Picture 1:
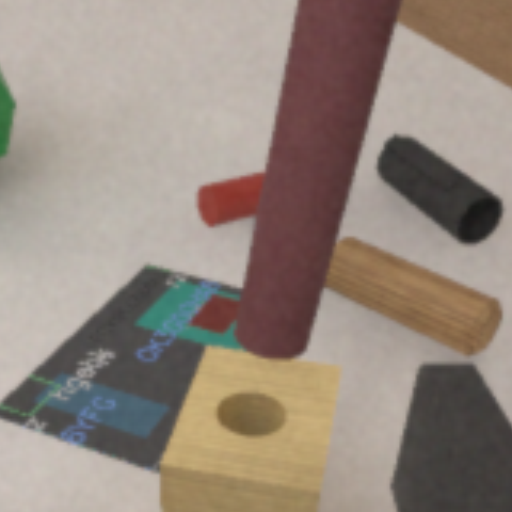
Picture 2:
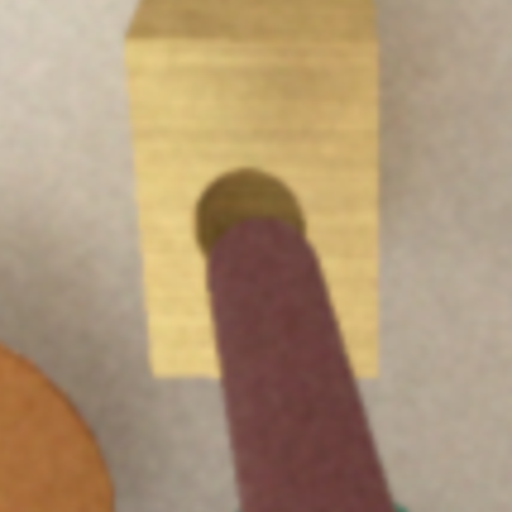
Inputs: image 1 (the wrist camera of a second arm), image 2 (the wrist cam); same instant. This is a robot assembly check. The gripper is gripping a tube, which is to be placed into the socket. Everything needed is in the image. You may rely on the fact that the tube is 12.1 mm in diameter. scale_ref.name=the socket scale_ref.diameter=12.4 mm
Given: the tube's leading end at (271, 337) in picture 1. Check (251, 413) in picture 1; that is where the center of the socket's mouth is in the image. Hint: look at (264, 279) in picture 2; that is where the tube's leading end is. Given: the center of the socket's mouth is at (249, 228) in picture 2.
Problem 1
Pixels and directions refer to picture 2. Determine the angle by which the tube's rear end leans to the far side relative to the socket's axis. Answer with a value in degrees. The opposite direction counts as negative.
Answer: -1
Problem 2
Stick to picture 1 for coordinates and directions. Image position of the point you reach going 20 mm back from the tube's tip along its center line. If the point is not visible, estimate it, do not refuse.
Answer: (297, 223)
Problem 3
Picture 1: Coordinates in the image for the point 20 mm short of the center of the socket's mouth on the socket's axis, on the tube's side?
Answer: (259, 315)
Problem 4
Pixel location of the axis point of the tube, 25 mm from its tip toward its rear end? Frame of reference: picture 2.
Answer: (285, 372)
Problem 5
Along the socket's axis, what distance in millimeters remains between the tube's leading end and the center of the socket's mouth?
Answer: 16.2 mm
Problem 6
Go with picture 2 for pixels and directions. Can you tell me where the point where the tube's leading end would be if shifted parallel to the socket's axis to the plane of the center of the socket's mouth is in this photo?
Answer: (269, 229)
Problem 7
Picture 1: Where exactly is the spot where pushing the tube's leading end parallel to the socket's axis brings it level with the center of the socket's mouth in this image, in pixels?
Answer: (263, 415)
